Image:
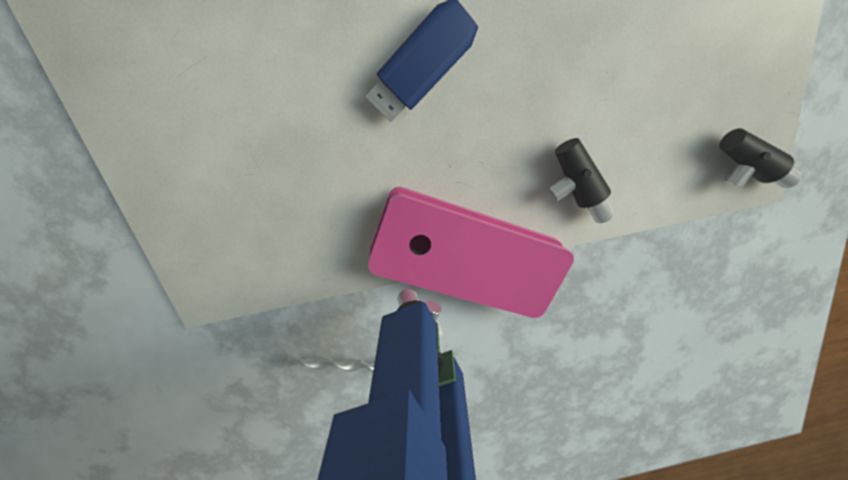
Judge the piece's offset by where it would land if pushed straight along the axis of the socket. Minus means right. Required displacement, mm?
-9.3 mm
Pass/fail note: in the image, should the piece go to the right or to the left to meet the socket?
To the right
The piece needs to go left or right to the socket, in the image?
Right
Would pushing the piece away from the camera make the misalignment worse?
Yes
